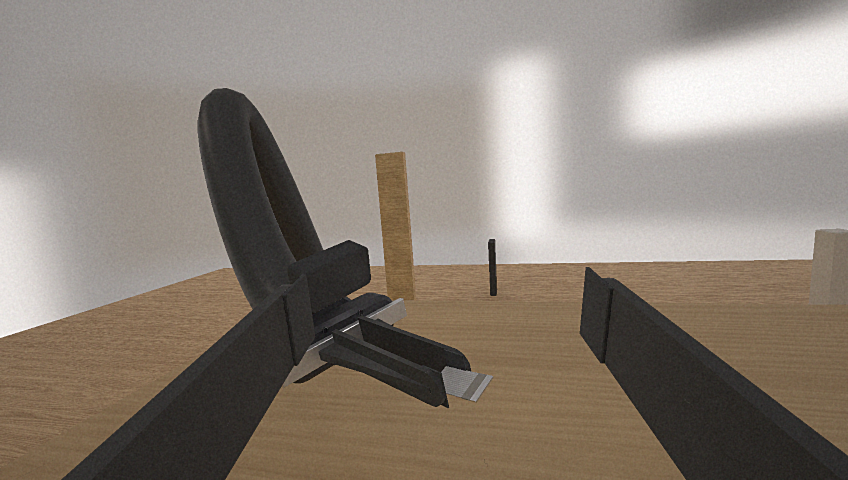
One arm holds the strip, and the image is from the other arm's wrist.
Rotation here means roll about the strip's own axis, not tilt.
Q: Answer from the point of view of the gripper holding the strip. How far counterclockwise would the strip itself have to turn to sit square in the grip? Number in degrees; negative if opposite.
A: 11

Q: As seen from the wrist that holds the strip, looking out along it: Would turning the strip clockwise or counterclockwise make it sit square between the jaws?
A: Counterclockwise
